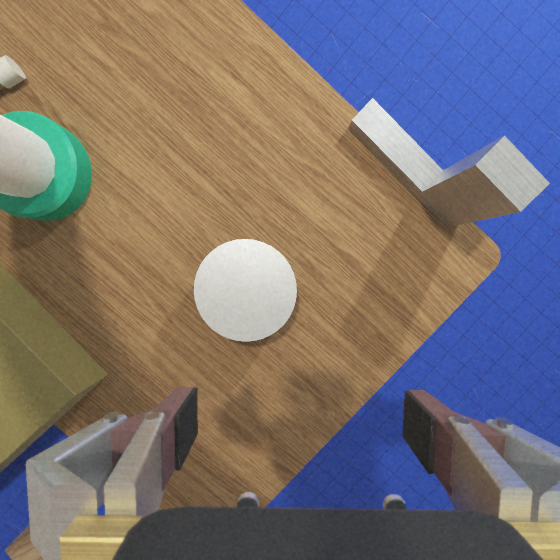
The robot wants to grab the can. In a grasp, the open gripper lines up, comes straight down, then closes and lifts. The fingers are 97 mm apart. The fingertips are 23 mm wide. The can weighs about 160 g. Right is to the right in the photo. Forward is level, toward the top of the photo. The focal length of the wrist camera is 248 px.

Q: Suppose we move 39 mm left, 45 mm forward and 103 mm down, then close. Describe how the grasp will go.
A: It's held firmly, and lifts cleanly.
